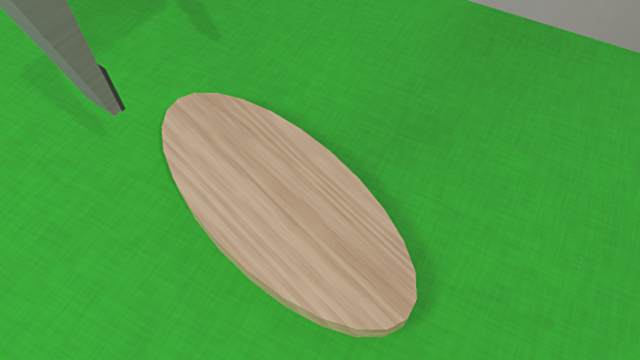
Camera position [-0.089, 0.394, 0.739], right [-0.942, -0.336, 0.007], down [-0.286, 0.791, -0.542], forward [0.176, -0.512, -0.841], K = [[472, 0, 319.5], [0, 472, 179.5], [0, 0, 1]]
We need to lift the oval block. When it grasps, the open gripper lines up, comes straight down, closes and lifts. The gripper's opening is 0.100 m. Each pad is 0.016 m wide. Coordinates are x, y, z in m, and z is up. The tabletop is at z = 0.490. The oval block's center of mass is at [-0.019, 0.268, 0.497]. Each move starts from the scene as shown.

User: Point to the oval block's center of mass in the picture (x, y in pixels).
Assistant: [277, 199]

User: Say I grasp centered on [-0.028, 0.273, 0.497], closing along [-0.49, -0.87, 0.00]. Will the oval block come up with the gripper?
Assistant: Yes.

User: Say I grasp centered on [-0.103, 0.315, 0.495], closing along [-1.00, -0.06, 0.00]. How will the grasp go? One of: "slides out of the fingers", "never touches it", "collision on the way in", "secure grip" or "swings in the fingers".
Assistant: collision on the way in

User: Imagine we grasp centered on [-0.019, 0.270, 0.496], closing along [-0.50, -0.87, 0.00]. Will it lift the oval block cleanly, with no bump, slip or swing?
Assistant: Yes.

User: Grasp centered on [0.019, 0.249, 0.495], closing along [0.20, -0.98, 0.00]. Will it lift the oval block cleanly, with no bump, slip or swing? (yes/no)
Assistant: no

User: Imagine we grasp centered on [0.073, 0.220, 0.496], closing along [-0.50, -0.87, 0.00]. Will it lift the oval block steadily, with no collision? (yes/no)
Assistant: no

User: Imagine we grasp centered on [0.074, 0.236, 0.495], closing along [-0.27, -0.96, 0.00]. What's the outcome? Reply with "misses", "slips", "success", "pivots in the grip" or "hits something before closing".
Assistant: slips

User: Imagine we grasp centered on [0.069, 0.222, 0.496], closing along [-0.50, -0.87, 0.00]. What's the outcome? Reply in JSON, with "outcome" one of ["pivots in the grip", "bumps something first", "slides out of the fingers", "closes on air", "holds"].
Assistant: {"outcome": "slides out of the fingers"}

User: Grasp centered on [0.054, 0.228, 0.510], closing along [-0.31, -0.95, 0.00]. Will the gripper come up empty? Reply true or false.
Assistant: true

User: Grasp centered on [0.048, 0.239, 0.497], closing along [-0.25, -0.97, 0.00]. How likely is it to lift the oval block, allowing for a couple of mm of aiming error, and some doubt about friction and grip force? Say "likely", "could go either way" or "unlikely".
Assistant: could go either way
